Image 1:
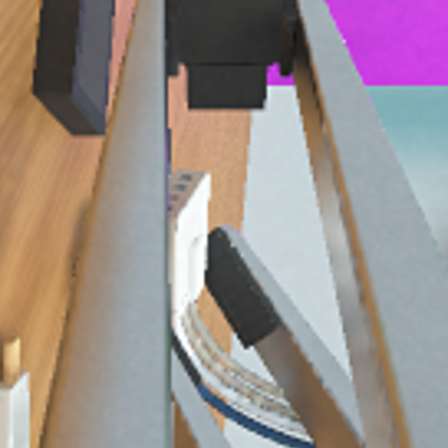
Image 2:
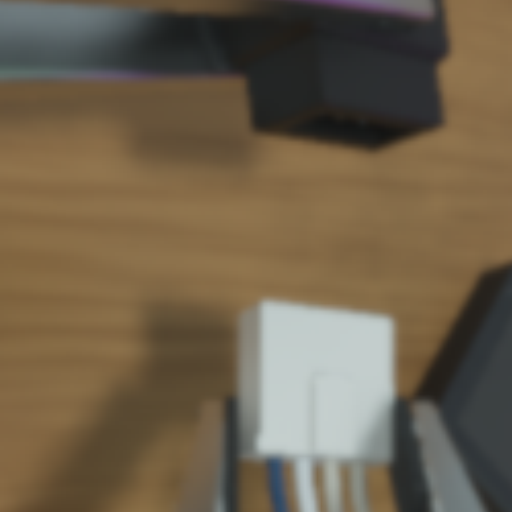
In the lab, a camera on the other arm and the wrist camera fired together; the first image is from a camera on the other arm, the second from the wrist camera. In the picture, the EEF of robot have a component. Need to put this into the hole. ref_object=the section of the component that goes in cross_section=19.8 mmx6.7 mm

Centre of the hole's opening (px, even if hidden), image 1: (221,71)
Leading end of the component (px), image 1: (176,192)
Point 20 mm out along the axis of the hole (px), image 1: (218,166)
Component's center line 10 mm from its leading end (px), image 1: (175,241)
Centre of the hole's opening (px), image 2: (351,130)
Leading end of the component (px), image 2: (315,315)
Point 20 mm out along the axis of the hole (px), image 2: (371,278)
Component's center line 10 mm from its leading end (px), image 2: (316,387)
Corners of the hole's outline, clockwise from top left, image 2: (281,130), (322,113), (418,131), (377,146)
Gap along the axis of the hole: 23 mm
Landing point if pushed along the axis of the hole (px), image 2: (293,145)
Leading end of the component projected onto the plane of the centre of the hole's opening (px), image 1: (177,81)
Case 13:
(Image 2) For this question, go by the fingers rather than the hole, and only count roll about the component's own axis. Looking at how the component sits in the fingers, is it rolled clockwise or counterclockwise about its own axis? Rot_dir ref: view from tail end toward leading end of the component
Clockwise
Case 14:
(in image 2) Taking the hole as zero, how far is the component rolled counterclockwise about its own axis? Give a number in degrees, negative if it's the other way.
+19.0
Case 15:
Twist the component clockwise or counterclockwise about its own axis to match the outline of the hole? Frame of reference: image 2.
Clockwise
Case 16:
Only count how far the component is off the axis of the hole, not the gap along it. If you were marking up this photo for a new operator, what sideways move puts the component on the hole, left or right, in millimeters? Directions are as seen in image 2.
Right, 8 mm
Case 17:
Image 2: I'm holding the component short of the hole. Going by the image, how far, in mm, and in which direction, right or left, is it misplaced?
8 mm, left
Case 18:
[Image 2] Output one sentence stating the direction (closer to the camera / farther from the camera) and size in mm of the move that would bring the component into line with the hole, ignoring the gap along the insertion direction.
Move it 2 mm closer to the camera.
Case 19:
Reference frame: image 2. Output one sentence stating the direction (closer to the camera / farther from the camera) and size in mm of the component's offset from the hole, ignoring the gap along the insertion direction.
The component is 2 mm farther from the camera.
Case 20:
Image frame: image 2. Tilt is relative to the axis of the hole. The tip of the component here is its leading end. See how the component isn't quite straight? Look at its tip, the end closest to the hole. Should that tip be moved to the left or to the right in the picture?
Left
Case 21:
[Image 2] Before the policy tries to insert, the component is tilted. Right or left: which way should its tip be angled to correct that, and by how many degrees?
Left, 6.8 degrees
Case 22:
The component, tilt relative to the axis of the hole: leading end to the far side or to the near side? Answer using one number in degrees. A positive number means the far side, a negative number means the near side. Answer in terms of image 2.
+8.1
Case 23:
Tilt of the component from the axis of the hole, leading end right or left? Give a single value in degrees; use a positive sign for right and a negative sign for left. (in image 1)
-0.3
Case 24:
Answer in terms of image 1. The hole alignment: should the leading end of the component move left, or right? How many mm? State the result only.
Right, 8 mm
